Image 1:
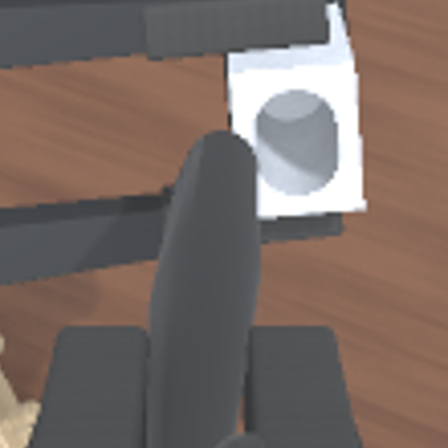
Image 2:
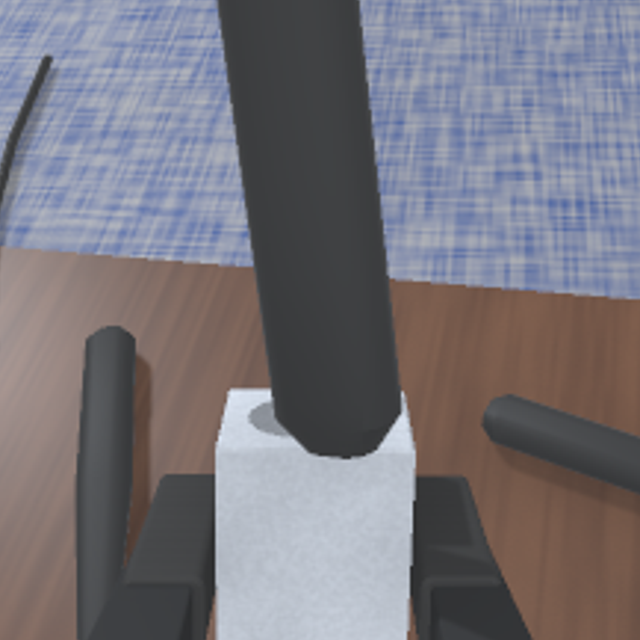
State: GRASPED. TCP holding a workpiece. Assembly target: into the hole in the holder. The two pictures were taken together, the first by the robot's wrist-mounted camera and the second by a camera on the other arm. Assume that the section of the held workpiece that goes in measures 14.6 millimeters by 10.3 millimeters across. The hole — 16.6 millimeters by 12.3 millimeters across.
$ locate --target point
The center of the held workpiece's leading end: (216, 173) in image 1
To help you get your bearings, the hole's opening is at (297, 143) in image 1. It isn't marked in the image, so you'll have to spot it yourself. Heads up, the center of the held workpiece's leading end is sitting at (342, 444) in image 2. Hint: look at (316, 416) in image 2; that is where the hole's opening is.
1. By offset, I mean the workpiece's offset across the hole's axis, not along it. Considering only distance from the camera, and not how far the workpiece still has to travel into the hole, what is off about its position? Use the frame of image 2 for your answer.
It is too close to the camera

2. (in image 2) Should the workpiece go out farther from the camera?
Yes

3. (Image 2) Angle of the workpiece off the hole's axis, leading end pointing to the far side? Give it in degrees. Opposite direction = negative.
0

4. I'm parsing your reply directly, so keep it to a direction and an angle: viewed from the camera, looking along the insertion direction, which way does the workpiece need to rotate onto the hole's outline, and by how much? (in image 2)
counterclockwise 29°

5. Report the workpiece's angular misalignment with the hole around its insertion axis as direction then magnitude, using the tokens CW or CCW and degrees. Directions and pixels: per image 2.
CW 29

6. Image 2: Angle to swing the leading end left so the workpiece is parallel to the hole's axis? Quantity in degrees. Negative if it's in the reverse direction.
+8

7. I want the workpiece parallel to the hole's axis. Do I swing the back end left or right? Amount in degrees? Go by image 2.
Right, 8°

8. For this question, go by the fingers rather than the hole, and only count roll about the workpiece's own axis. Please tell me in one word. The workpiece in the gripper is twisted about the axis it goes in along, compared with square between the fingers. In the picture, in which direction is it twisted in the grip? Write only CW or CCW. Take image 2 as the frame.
CW

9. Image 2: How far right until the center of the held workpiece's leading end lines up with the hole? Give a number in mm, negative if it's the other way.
-3.1

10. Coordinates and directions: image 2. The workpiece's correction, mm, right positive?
-3.1 mm
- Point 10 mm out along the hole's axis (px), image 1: (300, 167)
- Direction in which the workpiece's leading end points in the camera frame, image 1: [-0.04, -0.11, 0.99]
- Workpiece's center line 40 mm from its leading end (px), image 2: (297, 80)
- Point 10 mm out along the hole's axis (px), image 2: (318, 338)
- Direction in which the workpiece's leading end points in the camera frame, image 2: [0.10, 0.96, 0.26]
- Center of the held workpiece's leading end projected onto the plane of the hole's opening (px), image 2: (342, 460)
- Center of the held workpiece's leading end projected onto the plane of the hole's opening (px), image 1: (216, 169)
